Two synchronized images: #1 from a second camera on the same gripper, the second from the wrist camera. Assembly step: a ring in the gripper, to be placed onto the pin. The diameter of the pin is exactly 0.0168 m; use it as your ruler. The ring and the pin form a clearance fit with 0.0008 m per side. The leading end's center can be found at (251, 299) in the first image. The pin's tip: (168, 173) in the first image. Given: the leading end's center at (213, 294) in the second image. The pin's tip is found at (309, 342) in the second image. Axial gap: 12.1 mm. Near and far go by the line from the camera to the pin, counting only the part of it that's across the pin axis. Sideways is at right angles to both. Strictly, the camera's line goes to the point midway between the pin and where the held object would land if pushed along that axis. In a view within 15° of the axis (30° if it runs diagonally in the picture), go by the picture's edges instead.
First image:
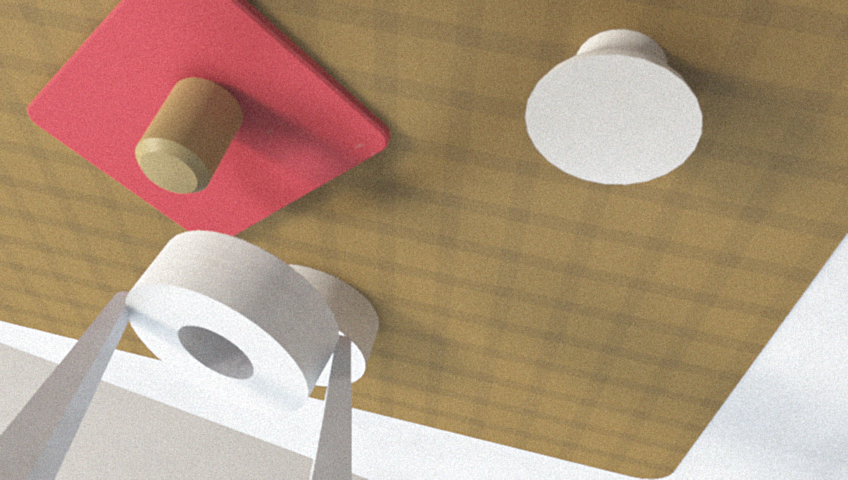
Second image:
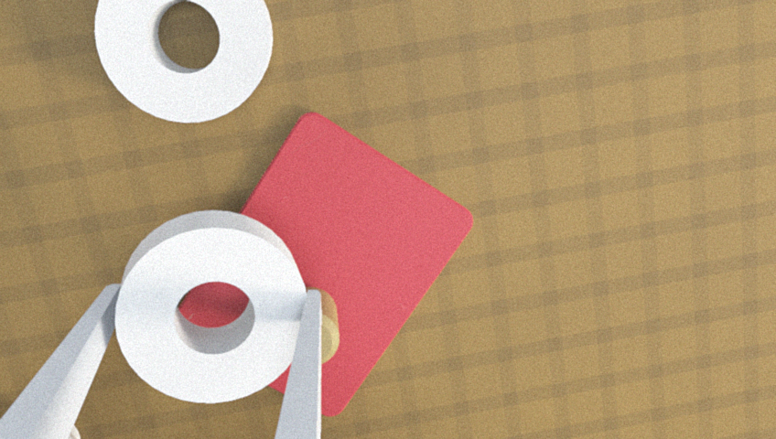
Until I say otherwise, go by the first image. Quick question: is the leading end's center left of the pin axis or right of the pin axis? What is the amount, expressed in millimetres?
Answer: Right, 28.2 mm
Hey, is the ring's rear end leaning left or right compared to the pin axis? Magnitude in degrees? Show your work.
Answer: Leading end at (251, 299)
10 mm back along its center line: (228, 333)
If it were straight, that would be at (234, 336)
The difference has a component of 6.6 px left
At about 4.62 px/mm, that's 6.6 / 4.62 = 1.4 mm
Its rear end leans asin(1.4 / 10) = 8° that way, so its leading end points right
=> Left, 8°
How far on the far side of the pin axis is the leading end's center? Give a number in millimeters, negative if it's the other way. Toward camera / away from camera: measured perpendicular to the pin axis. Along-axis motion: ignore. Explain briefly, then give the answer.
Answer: The first image: leading end at (251, 299), pin at (168, 173)
The second image: leading end at (213, 294), pin at (309, 342)
Let g be the gap along the axis, d the offset away from the first image's camera, and s the offset to the right in the first image
s ≈ 28.2 mm
In the first image it looks 15.7 mm out along the axis: 0.83 g + 0.55 d - 0.05 s = 15.7
In the second image it looks -12.5 mm out along the axis: 0.42 g - 0.88 d - 0.23 s = -12.5
Solving: g = 12.2 mm, d = 12.7 mm
=> 12.7
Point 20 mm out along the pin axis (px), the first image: (126, 244)
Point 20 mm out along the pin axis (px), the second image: (309, 376)
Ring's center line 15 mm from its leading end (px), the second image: (214, 317)
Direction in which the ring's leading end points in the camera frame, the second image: [-0.24, -0.29, 0.93]
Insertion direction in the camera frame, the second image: [-0.10, -0.28, 0.95]
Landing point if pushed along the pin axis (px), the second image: (218, 277)
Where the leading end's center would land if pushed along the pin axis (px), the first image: (270, 257)
